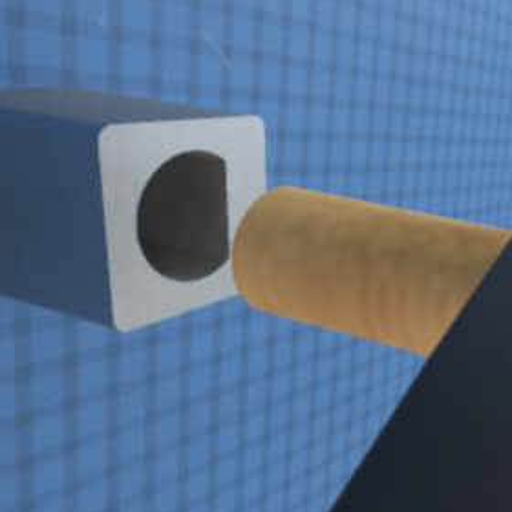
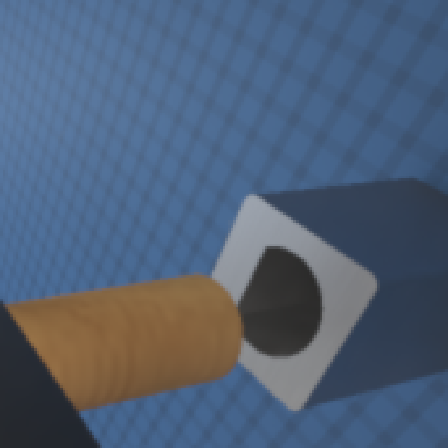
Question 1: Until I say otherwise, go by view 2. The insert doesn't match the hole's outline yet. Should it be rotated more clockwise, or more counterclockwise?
It should be rotated more clockwise.
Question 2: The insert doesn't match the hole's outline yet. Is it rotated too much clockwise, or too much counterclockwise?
It's rotated too much counterclockwise.
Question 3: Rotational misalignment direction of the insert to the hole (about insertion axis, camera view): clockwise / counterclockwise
counterclockwise
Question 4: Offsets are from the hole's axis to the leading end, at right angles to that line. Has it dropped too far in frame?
Yes
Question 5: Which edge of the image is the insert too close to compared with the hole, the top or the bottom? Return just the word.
bottom
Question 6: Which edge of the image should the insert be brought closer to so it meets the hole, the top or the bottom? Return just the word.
top
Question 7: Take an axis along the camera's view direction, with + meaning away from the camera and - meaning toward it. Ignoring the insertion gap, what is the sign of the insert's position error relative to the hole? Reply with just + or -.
-
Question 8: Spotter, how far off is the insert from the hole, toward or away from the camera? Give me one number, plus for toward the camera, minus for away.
+4 mm
